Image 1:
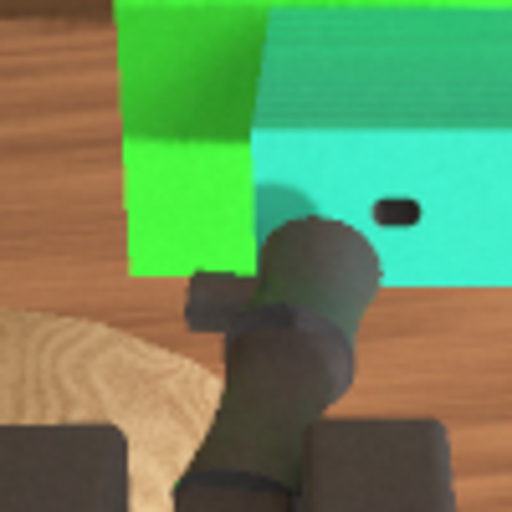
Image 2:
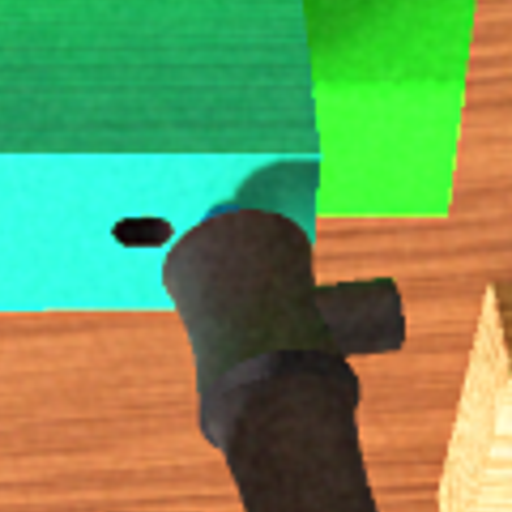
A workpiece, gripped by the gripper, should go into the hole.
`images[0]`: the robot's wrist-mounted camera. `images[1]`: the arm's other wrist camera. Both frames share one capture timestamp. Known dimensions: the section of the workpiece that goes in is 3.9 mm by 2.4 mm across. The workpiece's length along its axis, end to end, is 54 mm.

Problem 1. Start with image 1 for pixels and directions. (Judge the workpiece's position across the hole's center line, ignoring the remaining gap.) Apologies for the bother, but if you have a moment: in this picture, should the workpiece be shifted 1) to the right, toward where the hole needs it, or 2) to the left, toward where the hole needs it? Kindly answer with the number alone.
1

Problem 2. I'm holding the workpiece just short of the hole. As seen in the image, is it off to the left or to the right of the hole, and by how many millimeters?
To the left, 5.4 mm

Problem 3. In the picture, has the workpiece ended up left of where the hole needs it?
Yes

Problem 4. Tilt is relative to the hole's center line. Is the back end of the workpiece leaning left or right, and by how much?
Left, 9°

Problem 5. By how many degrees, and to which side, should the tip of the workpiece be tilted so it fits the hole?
9° to the left

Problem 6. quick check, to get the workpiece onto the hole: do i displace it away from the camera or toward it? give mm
toward the camera, 2.2 mm

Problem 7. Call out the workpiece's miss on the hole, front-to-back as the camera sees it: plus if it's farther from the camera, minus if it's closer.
+2.2 mm

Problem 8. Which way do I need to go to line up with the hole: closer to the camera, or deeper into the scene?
Closer to the camera.
